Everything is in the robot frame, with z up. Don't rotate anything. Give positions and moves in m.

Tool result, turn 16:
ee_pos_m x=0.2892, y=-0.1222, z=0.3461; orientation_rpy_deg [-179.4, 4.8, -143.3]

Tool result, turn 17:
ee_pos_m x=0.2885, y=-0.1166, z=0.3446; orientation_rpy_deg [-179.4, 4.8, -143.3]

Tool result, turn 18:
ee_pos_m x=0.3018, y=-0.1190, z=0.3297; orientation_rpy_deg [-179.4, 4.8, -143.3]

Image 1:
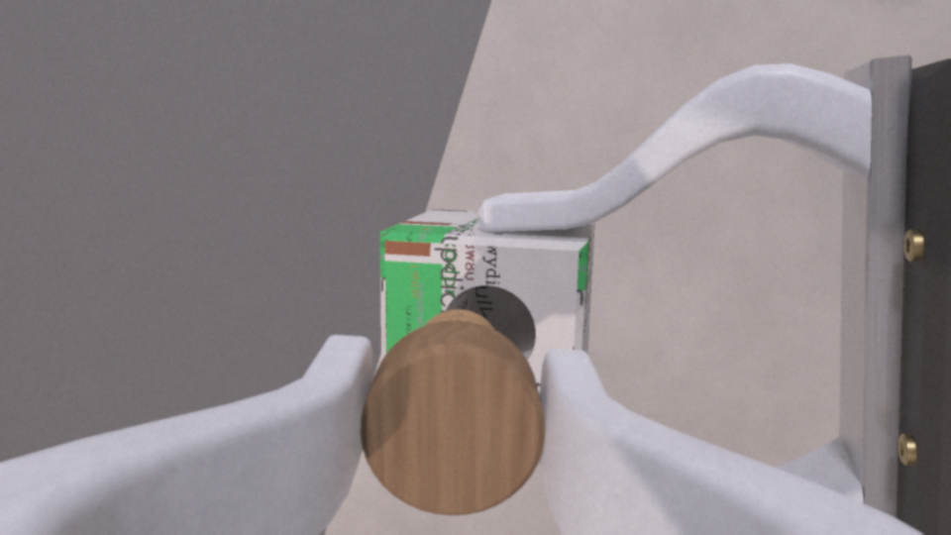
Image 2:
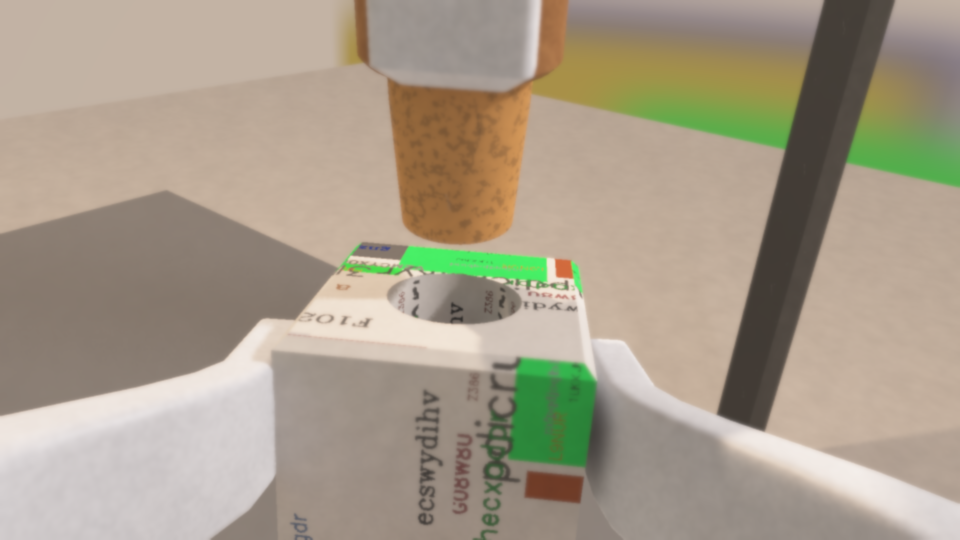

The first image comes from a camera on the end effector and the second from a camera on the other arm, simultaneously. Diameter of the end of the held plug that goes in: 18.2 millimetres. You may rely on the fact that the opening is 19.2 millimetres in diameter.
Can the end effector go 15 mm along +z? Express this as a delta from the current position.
x=0.0000, y=0.0000, z=0.0150

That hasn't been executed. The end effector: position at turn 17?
x=0.2885, y=-0.1166, z=0.3446
